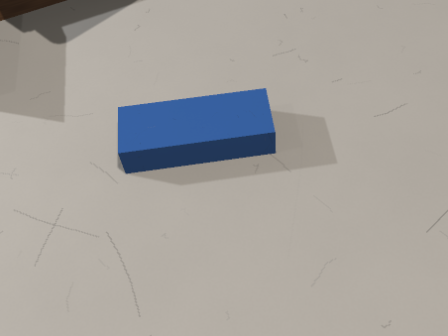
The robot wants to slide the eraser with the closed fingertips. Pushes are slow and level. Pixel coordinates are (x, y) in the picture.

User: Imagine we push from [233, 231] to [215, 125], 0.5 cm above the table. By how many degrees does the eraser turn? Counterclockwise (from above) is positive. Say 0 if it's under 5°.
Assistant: 39
